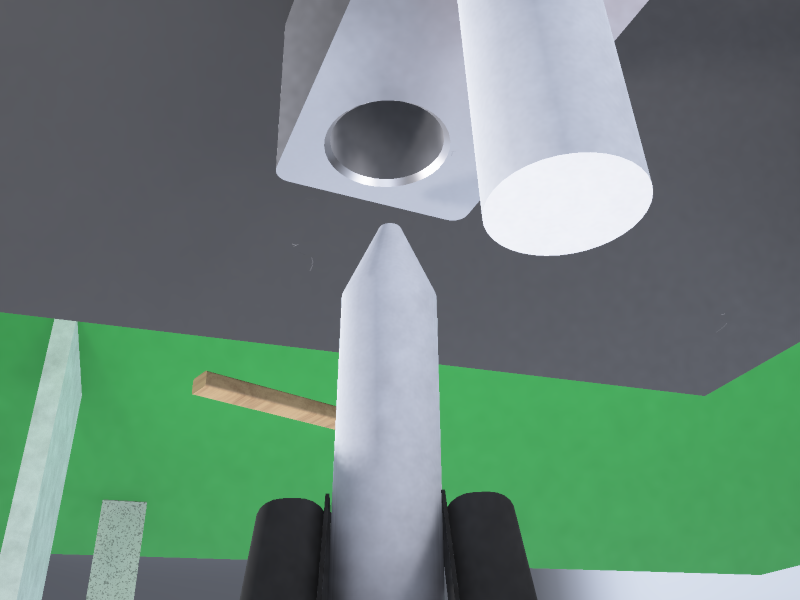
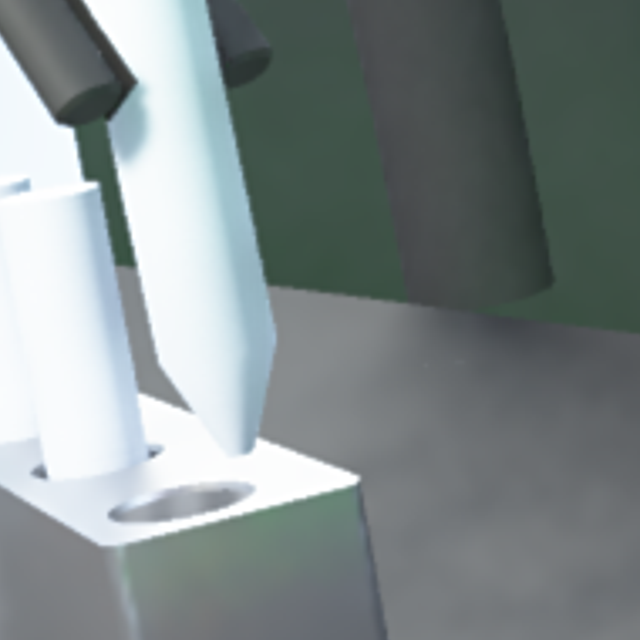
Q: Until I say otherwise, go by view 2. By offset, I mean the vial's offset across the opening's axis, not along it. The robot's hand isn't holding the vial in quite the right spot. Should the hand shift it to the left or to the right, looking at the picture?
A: It should shift it to the left.
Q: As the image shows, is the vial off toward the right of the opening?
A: Yes
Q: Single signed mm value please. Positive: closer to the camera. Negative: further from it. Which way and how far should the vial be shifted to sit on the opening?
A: -12.2
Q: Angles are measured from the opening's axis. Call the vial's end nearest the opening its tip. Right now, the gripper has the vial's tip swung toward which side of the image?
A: Right
